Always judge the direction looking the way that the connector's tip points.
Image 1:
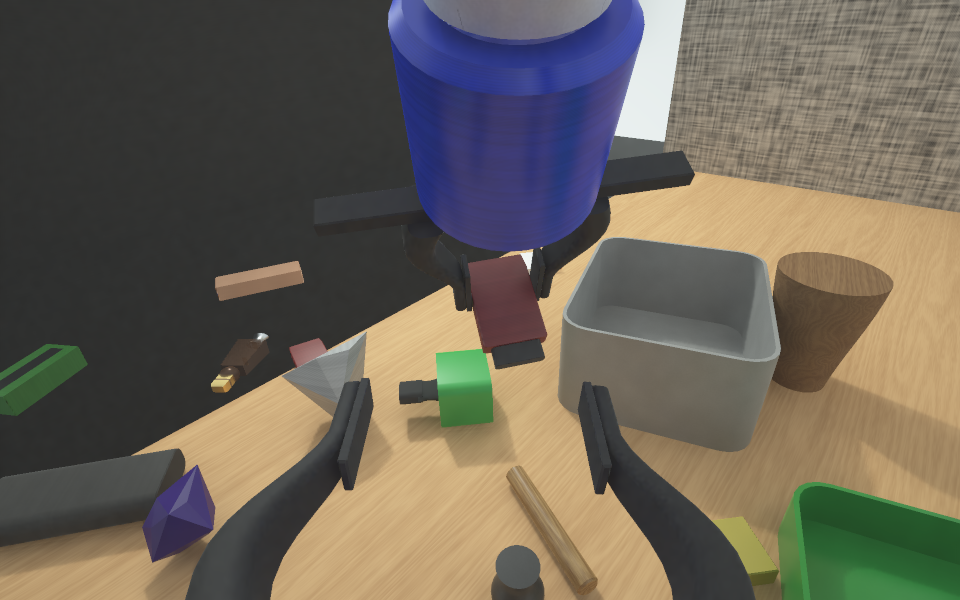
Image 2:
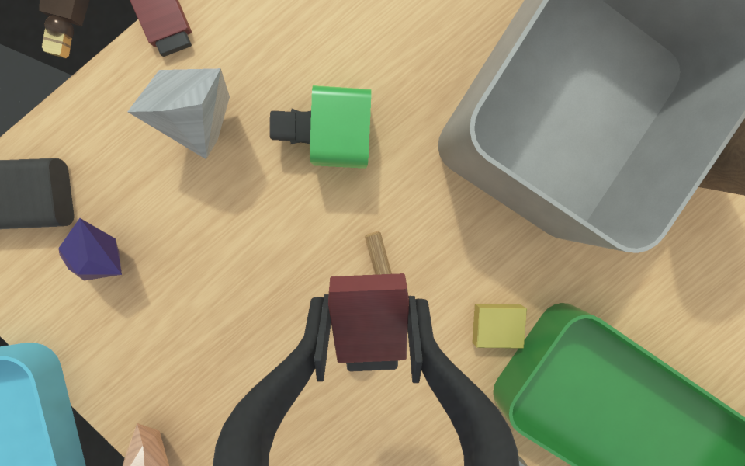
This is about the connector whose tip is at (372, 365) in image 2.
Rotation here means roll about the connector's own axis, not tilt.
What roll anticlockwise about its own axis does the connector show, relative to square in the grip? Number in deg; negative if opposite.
2
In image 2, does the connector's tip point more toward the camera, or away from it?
away
